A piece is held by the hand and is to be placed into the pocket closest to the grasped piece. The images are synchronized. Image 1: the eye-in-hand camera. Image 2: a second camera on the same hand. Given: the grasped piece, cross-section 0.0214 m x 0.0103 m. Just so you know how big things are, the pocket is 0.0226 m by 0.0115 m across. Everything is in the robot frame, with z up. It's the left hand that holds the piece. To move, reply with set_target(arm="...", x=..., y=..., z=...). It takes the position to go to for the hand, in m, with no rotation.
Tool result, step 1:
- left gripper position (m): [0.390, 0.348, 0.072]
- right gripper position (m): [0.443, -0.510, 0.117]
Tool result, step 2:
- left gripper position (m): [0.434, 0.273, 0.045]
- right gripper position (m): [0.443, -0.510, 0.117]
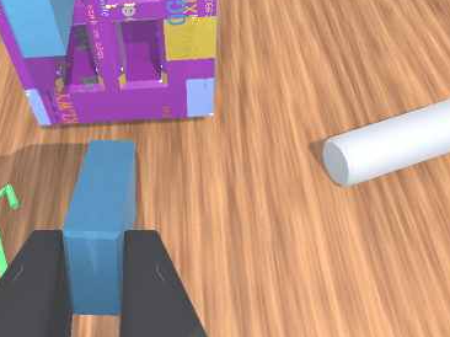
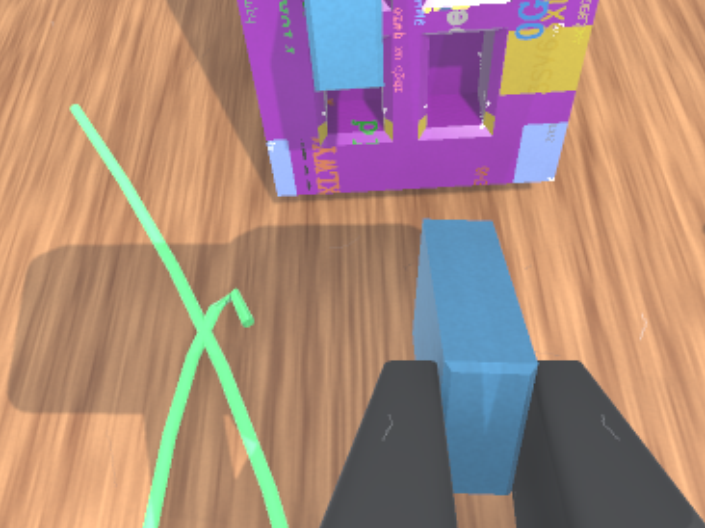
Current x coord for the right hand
0.443 m

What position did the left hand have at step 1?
[0.390, 0.348, 0.072]
